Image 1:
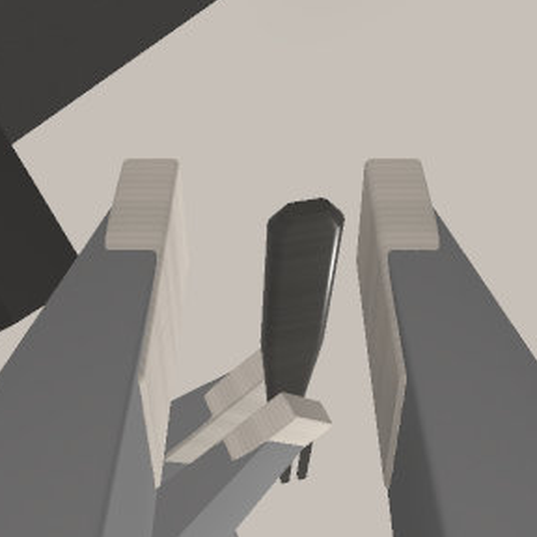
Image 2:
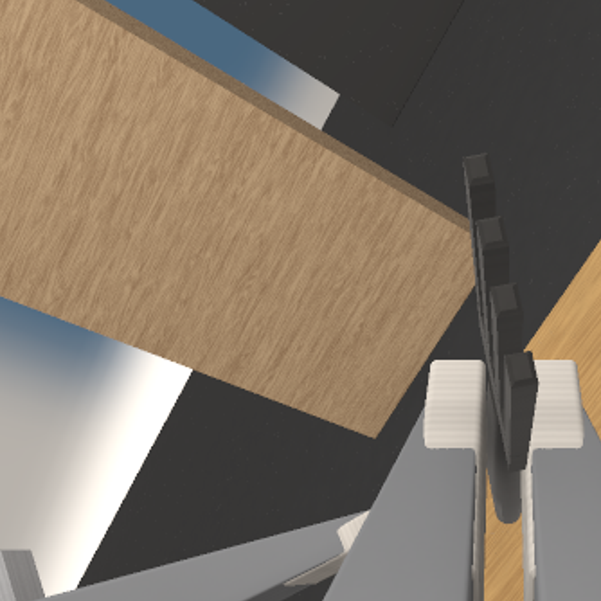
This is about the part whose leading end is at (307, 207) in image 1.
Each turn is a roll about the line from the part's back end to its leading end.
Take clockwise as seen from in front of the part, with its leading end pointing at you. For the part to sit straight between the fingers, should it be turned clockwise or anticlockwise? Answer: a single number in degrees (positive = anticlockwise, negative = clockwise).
11

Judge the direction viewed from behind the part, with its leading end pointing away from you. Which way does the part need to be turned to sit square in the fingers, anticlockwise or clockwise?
clockwise

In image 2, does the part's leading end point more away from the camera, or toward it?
away
